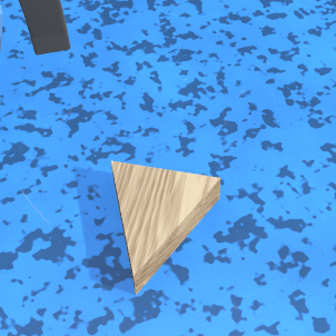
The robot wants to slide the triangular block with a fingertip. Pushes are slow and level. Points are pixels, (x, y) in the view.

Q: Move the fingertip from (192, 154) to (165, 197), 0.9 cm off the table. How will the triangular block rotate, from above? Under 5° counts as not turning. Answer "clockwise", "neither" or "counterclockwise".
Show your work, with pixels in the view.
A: In the view, it goes mostly down.
The center of mass is at (156, 212).
The push's line passes through the center of mass.
Pushing down, through the center of mass, slides it with almost no turn.
Answer: neither
